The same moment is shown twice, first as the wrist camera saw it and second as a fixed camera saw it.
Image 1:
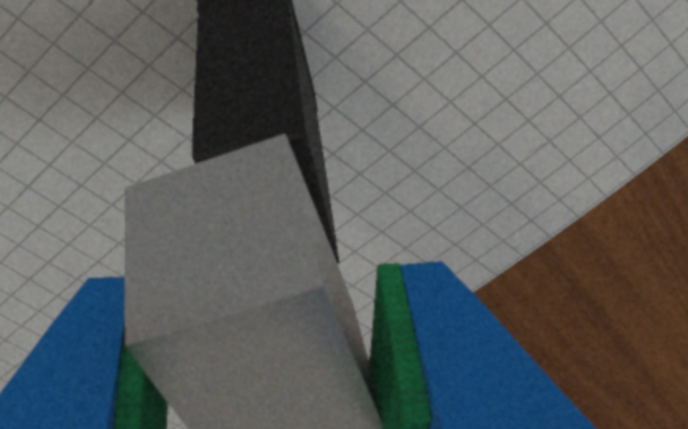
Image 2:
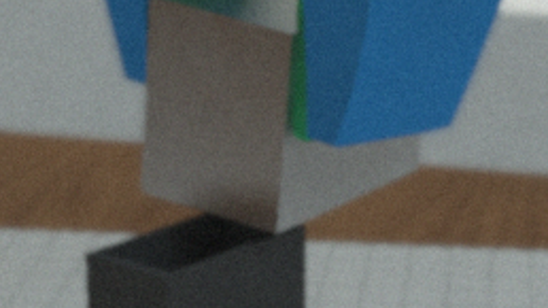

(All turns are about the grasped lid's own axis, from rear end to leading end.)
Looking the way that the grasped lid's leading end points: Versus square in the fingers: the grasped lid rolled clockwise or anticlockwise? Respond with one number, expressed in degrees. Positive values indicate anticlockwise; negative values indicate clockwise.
16

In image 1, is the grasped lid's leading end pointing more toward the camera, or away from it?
away

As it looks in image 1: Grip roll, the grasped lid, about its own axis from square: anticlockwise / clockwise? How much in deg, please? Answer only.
anticlockwise, 16 degrees

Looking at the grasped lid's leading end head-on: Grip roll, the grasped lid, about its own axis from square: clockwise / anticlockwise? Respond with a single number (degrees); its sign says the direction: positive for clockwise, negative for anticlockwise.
16
